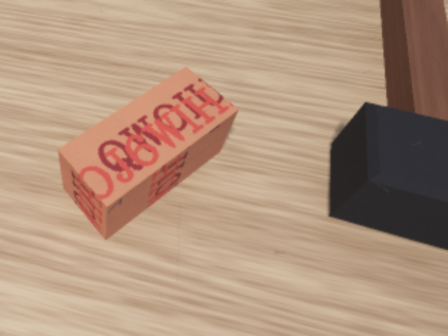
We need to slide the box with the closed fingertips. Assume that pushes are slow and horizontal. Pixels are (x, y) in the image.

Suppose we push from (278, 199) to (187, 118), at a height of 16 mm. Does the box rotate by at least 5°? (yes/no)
yes
